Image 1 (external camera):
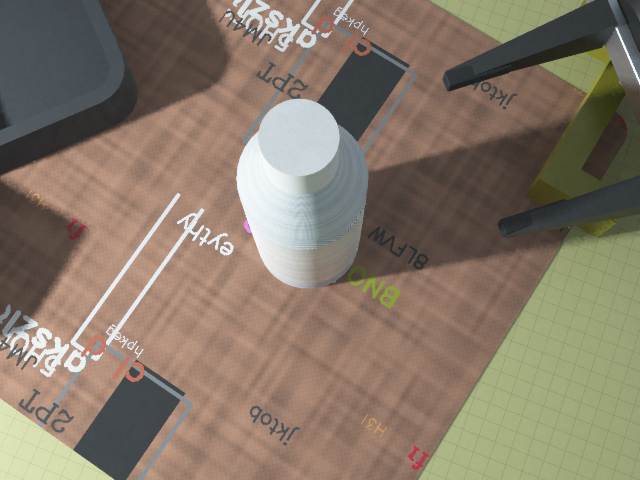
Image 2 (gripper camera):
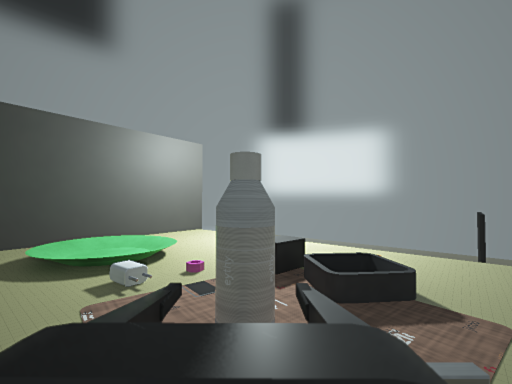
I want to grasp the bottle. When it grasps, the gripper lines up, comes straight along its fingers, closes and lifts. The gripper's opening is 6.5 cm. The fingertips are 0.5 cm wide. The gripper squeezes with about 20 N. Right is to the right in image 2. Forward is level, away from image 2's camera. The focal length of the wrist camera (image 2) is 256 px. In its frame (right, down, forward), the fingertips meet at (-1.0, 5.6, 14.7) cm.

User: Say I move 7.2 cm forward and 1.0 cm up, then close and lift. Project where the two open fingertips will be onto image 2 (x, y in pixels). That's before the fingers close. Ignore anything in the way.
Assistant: (206, 248) and (282, 248)

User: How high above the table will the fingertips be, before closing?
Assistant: 7.3 cm

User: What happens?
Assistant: It's held firmly, and lifts cleanly.

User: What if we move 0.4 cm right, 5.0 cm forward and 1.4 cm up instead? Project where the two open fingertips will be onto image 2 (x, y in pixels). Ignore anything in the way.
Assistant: (205, 248) and (290, 249)

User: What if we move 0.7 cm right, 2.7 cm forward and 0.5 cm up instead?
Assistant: (204, 267) and (299, 267)

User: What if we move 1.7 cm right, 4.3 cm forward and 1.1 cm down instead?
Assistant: (221, 284) and (309, 284)
